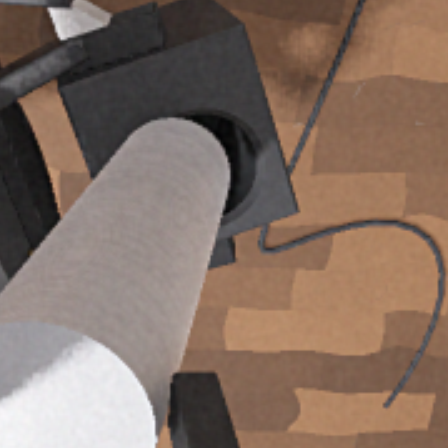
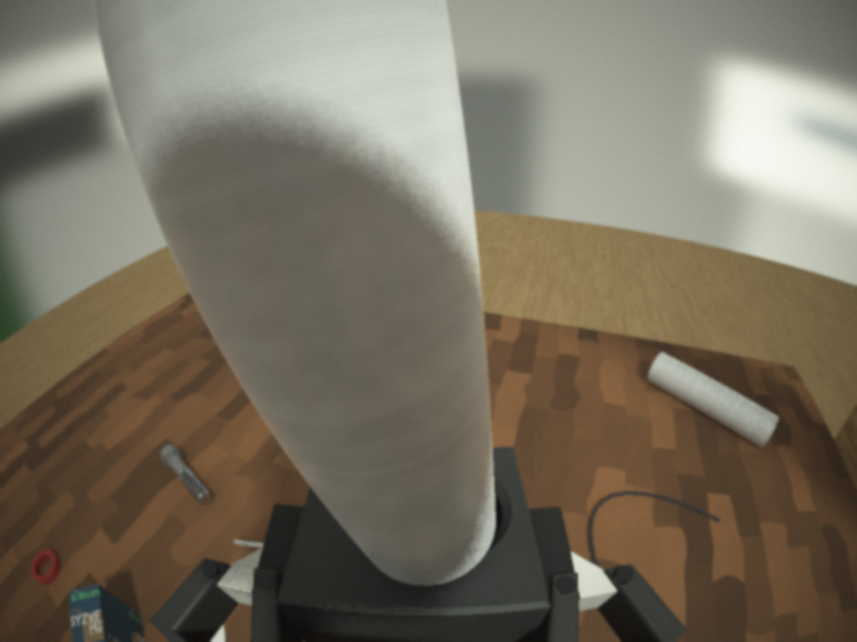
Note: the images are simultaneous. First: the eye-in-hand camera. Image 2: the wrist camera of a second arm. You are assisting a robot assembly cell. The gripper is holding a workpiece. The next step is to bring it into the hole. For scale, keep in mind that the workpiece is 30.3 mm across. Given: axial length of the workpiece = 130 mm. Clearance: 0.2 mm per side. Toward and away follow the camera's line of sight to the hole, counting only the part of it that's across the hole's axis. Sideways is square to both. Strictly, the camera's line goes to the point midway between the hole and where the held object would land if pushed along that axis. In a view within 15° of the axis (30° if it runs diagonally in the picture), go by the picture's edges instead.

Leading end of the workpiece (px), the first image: [172, 174]
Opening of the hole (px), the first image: [203, 170]
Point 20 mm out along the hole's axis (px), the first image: [215, 196]
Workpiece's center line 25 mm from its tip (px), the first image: [159, 200]
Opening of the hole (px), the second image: [440, 505]
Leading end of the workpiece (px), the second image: [426, 521]
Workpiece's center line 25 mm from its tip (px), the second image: [404, 463]
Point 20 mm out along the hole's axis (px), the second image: [442, 446]
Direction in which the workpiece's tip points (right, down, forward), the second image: [0.15, 0.78, 0.60]
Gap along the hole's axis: 4.1 mm
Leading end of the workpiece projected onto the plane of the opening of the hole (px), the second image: [426, 532]
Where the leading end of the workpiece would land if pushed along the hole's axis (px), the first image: [170, 169]
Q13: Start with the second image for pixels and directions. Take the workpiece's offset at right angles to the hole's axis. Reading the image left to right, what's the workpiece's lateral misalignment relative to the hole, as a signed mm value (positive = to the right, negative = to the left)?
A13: -3.2 mm
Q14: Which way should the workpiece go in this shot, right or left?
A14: It should go right.
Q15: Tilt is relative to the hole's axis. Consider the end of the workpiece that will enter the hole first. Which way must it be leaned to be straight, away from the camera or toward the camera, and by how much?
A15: Toward the camera, 13°
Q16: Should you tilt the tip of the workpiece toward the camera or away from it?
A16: toward
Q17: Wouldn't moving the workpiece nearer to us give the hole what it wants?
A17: No
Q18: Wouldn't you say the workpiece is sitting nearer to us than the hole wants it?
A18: Yes
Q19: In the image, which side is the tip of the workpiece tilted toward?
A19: Right
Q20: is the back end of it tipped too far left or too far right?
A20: left
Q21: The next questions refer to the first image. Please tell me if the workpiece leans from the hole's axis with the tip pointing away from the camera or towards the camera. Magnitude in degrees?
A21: 10 degrees away
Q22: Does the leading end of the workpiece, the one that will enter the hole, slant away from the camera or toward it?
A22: away
